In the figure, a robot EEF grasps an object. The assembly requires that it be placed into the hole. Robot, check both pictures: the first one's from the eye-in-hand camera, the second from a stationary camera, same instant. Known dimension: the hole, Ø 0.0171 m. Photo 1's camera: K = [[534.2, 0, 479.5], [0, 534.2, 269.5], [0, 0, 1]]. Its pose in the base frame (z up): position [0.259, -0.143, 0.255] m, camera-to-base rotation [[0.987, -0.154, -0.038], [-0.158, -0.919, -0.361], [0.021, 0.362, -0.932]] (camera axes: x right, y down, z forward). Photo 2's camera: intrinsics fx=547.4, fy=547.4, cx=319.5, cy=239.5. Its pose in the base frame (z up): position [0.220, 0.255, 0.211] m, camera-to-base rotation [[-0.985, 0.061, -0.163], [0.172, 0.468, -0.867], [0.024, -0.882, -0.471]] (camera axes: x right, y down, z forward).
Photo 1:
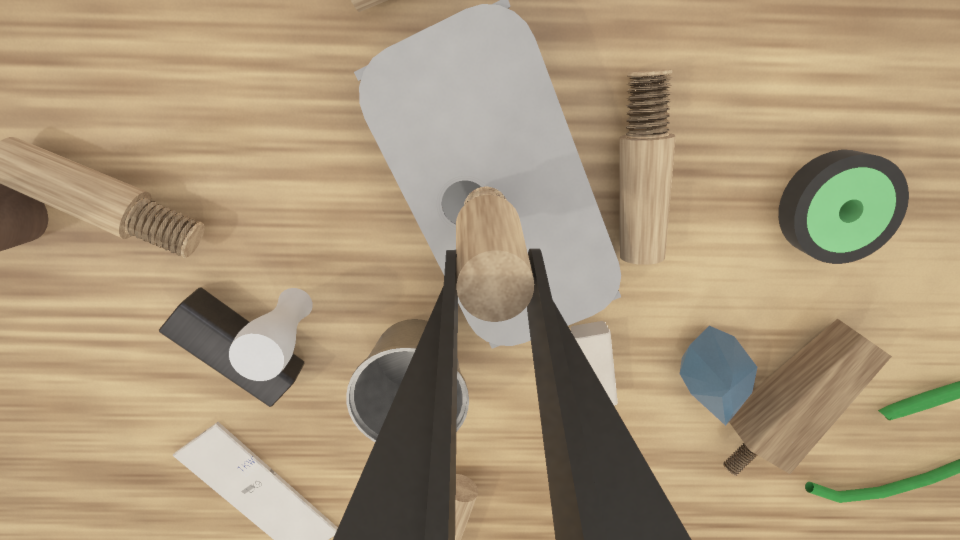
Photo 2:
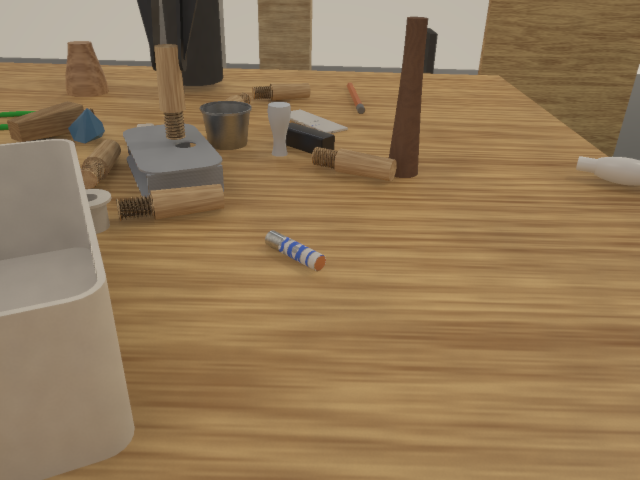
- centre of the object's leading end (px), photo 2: [175, 137]
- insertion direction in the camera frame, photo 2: [-0.02, 0.88, 0.47]
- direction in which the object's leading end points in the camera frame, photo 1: [-0.02, -0.36, 0.93]
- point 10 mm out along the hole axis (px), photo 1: [465, 211]
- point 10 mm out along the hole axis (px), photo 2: [184, 131]
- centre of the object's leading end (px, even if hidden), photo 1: [485, 207]
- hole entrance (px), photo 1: [465, 204]
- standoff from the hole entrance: 6 mm
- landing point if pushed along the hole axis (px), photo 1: [485, 204]
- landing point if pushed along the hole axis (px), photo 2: [176, 143]
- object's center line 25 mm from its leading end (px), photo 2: [172, 106]
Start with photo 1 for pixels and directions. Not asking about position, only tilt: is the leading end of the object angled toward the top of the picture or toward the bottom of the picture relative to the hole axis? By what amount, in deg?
0°
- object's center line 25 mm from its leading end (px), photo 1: [488, 228]
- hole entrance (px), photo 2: [185, 143]
